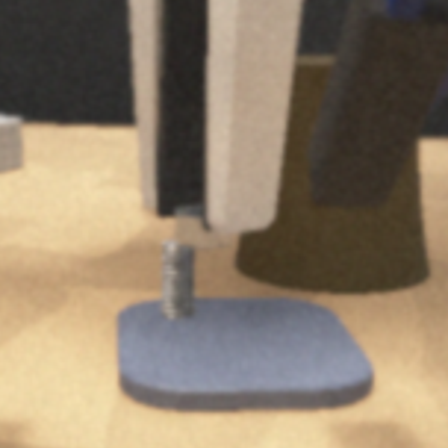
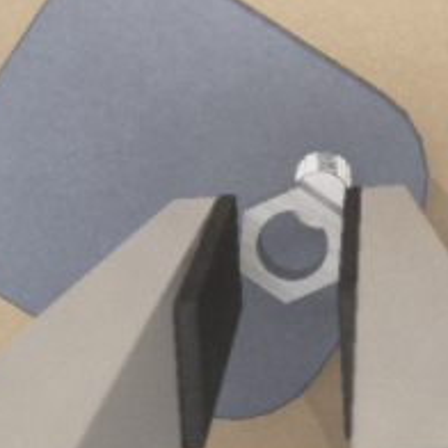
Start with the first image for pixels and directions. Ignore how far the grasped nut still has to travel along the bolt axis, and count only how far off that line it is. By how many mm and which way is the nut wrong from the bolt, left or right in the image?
4 mm right
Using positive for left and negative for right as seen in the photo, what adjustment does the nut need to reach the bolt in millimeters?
+4 mm
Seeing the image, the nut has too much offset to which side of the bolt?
The right
